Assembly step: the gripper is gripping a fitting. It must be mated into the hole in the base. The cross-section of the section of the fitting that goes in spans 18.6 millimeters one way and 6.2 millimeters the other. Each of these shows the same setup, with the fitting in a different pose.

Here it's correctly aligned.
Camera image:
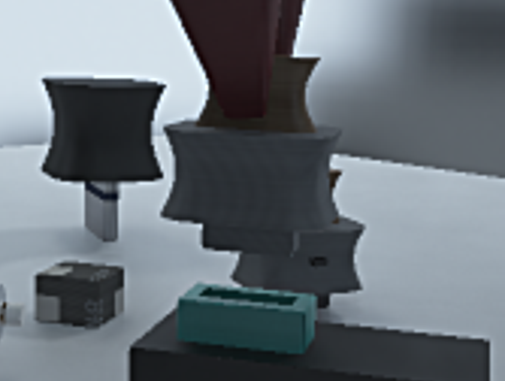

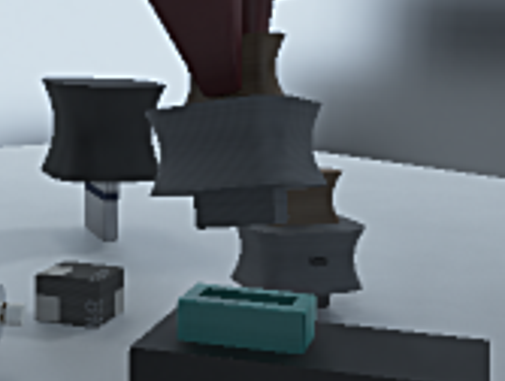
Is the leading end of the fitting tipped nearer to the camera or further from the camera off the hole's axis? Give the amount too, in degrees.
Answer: nearer, 12°
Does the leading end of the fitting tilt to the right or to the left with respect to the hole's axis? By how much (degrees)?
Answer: right, 6°
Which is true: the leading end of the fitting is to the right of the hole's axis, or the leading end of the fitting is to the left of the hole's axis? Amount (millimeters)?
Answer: left, 1.9 mm
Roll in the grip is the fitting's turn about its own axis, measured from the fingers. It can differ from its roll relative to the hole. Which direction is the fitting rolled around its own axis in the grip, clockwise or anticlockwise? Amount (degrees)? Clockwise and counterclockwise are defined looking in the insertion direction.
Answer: clockwise, 10°

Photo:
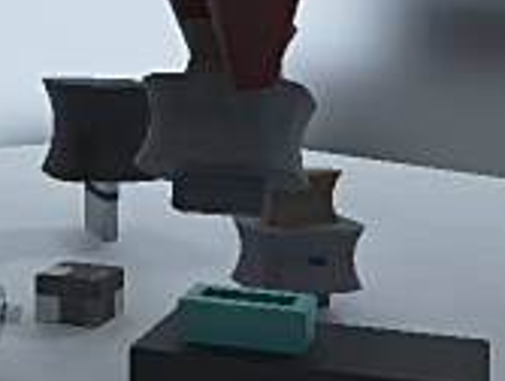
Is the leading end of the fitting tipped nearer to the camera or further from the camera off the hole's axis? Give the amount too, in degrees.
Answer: nearer, 18°
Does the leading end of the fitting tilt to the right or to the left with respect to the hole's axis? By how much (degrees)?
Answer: left, 4°
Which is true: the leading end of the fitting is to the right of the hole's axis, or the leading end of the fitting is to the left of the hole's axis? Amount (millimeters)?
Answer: left, 6.4 mm
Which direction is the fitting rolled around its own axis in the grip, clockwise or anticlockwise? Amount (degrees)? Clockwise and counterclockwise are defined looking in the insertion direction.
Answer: clockwise, 30°
